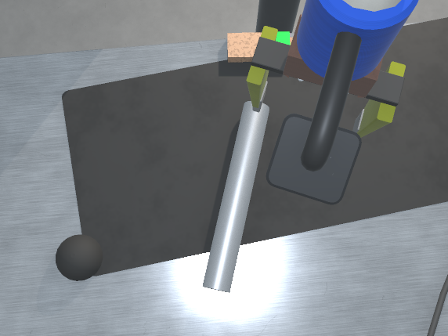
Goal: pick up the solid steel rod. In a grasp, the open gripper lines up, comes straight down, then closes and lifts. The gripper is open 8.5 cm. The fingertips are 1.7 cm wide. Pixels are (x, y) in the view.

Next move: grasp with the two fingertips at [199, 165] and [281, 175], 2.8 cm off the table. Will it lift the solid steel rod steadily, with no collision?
No.
